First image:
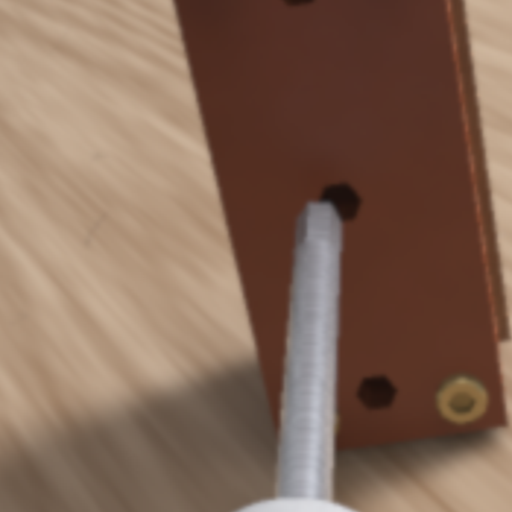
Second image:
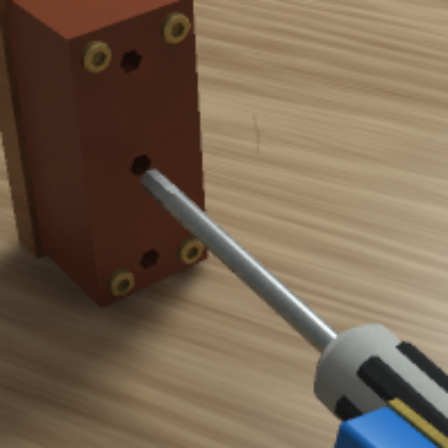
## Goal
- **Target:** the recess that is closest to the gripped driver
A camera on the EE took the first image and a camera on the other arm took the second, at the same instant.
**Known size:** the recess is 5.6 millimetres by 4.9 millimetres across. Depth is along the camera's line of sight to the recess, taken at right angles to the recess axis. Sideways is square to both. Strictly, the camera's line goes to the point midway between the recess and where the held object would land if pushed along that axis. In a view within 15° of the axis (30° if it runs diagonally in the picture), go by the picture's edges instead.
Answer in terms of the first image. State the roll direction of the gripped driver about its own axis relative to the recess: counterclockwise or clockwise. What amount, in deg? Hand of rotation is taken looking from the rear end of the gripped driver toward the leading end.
14 degrees clockwise
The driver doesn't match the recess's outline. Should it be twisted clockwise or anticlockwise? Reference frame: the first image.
anticlockwise
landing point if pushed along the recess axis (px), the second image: (132, 165)
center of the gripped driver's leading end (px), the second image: (148, 178)
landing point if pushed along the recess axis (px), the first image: (321, 198)
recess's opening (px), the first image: (339, 203)
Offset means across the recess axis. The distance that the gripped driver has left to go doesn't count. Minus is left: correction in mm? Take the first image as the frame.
2.2 mm
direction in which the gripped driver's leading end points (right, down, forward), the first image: [-0.03, -0.61, 0.79]
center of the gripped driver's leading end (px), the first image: (319, 219)
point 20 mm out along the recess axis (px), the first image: (334, 271)
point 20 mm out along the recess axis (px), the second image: (192, 206)
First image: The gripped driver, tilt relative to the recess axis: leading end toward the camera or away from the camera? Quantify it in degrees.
4 degrees toward
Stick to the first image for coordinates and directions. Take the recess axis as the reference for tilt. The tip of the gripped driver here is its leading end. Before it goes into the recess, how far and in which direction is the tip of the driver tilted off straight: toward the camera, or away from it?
4° toward the camera
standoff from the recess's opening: 6.5 mm
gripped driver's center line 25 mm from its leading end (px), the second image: (216, 239)
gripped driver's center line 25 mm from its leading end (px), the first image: (312, 327)
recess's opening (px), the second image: (140, 165)
